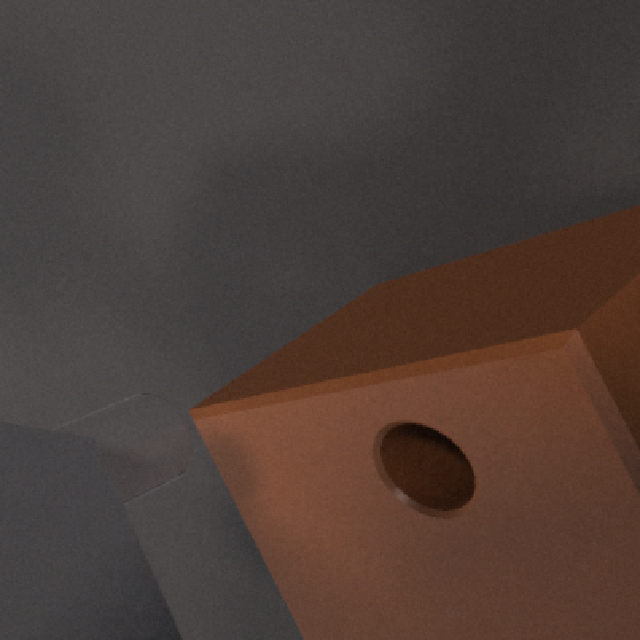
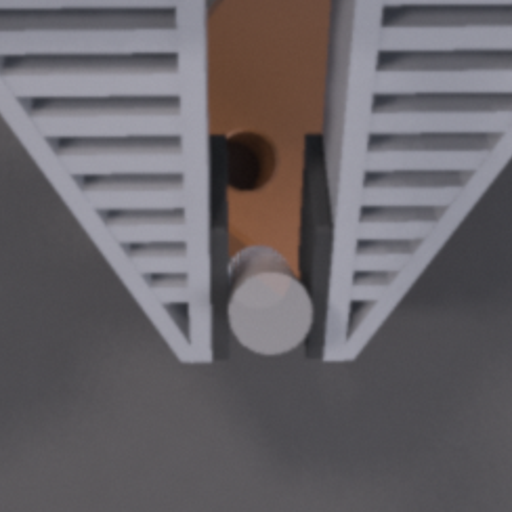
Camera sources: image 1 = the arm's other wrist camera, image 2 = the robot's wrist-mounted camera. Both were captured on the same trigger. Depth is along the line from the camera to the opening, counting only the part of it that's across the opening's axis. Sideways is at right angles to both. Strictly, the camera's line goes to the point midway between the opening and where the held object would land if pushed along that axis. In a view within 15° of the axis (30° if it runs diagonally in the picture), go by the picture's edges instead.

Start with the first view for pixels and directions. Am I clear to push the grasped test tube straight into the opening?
No. Tilt the grasped test tube's rear end 6.5 degrees toward the bottom of the picture and 5.2 degrees to the far side, pivoting on its leading end. Shift the grasped test tube 18.2 mm toward the bottom of the picture and 4.4 mm to the near side. Then push it straight in.
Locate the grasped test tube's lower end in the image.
(160, 434)
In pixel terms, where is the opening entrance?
(423, 469)
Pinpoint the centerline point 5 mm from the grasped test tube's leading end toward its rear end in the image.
(125, 450)
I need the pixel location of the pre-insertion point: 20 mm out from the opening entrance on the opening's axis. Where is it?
(308, 570)
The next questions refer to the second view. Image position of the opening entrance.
(246, 161)
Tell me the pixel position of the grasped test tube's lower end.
(258, 276)
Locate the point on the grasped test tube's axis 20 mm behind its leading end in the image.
(263, 292)
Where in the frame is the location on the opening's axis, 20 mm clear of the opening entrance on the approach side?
(266, 150)
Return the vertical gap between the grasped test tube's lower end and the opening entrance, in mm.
20.0
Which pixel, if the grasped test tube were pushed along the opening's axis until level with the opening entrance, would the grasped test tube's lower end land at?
(240, 273)
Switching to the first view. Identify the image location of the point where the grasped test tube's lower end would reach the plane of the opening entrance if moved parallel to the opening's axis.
(279, 354)
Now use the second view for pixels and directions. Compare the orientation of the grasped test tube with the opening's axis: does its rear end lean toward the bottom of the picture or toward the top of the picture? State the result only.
Down
